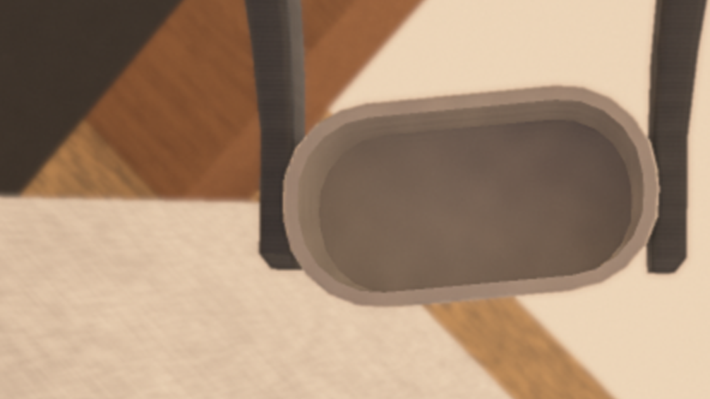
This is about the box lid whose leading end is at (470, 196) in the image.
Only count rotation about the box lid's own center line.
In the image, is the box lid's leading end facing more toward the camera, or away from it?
Toward

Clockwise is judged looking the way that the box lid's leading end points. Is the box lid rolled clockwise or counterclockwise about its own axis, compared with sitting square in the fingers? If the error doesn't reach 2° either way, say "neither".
Clockwise

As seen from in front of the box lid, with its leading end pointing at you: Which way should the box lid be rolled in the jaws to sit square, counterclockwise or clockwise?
Clockwise

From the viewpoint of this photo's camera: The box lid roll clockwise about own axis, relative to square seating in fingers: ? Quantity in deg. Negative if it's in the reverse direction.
-6
